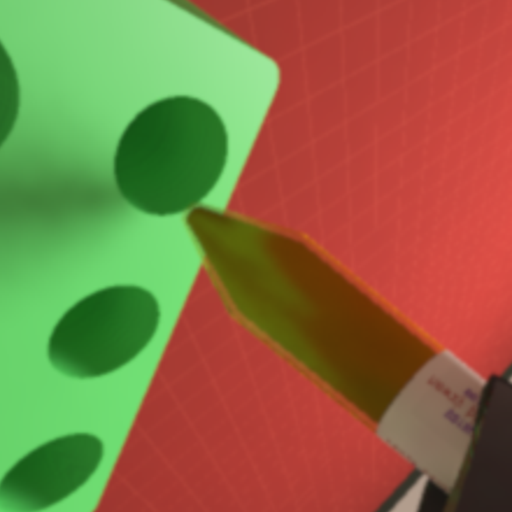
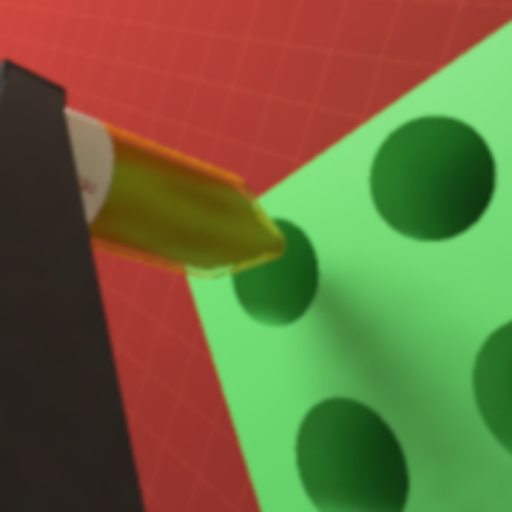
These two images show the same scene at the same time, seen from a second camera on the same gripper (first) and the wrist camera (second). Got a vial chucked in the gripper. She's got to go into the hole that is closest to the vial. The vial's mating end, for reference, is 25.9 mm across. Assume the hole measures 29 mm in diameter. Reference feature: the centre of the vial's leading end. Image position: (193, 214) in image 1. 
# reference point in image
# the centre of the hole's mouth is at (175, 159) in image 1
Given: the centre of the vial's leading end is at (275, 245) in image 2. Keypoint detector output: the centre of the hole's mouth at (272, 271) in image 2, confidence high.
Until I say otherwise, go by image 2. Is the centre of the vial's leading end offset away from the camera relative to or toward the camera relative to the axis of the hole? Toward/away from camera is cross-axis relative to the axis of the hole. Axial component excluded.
toward

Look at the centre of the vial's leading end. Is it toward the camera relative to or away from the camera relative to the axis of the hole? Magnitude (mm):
toward, 6.3 mm

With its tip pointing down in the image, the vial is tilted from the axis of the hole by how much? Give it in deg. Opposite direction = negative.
6

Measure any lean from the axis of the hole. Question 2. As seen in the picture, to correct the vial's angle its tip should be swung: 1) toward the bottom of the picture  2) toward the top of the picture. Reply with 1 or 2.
2

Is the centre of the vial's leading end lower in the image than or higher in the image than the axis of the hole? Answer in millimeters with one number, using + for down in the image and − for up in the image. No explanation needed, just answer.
-6.6

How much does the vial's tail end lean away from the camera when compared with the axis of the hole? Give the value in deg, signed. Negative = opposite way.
-1
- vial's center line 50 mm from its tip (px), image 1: (358, 348)
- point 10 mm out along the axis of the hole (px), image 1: (208, 183)
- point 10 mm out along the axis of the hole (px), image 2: (247, 268)
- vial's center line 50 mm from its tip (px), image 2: (130, 197)
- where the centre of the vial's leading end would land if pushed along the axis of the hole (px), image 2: (294, 248)
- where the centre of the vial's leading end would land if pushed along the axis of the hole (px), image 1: (169, 195)

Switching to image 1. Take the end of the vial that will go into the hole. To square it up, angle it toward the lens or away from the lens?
Away from the lens

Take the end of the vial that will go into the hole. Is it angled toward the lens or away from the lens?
Toward the lens
